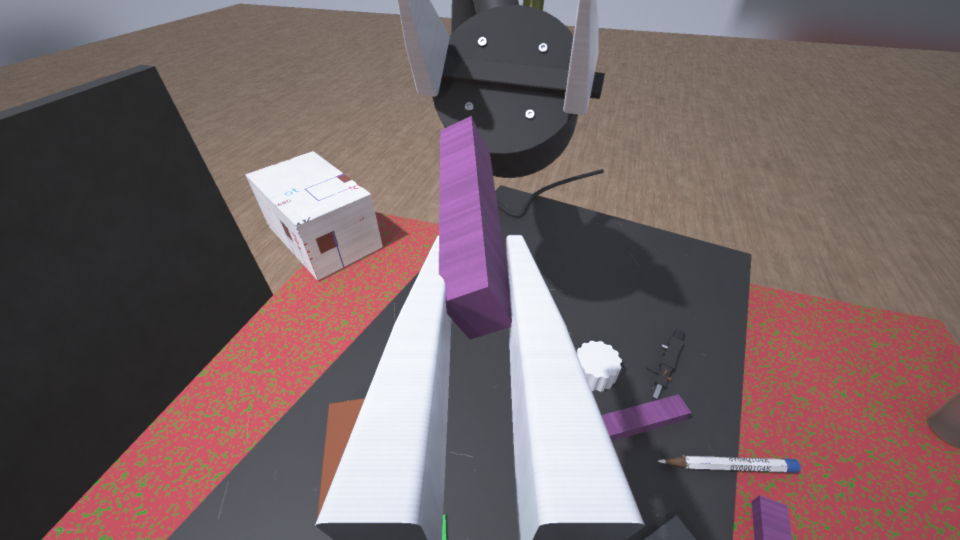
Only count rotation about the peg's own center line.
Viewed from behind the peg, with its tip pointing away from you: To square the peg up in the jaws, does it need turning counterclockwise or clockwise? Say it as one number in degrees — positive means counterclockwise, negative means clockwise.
-24
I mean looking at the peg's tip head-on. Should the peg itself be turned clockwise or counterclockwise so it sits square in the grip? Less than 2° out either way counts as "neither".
Counterclockwise
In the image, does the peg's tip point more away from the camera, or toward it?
Away
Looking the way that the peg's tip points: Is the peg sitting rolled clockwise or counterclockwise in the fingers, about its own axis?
Counterclockwise
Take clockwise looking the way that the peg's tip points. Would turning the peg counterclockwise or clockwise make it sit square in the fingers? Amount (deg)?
24° clockwise
